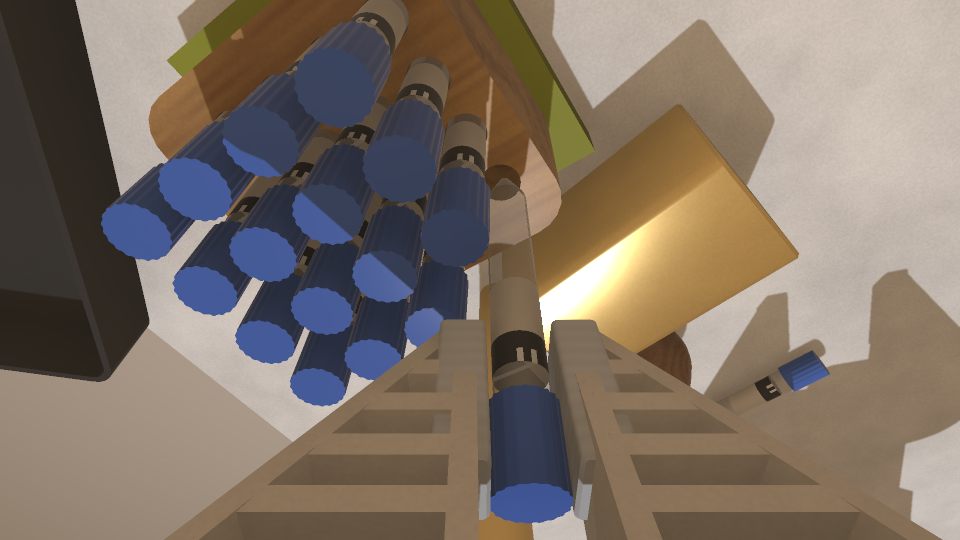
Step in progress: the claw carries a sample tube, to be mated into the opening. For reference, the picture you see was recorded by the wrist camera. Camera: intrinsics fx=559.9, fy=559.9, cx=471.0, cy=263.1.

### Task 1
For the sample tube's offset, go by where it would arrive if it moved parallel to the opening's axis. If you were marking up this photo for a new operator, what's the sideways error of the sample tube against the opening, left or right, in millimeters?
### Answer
Right, 0.9 mm

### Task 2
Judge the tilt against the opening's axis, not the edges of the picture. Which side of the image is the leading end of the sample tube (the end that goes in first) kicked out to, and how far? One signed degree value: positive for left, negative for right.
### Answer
2°

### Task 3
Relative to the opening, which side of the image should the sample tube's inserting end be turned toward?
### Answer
Right

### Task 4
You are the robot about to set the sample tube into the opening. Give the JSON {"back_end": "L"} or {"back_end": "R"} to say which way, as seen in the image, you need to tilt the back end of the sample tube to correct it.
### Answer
{"back_end": "L"}

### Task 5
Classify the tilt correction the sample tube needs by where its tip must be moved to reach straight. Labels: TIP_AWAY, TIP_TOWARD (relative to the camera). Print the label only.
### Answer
TIP_AWAY
